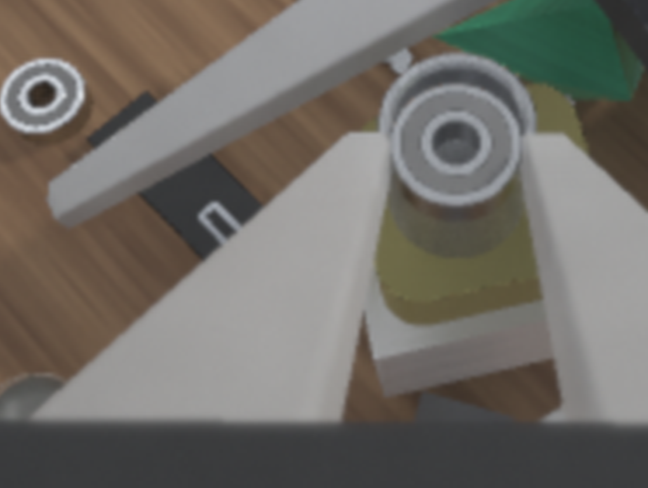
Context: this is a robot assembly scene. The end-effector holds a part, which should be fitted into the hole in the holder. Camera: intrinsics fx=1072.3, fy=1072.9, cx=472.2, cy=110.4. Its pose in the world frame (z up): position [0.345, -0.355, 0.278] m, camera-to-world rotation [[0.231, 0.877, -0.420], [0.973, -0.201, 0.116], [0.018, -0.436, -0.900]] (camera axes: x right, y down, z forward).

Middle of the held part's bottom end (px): (456, 162)
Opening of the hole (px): (457, 122)
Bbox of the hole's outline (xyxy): [392, 65, 522, 182]
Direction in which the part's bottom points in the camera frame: [-0.02, 0.44, 0.90]
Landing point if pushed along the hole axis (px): (456, 162)

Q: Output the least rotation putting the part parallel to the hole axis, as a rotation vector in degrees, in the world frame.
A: [0, 0, 0]

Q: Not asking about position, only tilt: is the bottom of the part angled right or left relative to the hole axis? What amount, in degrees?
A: 0°

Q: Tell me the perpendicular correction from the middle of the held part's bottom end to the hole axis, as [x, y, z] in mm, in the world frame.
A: [-7.7, 2.1, 0.0]

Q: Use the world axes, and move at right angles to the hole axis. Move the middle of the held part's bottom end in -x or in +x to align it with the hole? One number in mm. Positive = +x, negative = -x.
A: -8

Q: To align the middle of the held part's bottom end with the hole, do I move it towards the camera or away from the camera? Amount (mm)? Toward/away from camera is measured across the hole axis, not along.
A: 8 mm away

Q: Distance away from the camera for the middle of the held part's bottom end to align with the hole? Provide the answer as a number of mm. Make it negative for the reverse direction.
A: 8

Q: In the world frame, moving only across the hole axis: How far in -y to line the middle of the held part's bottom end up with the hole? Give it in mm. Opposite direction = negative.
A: -2

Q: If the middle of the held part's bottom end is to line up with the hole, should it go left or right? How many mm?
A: 0 mm
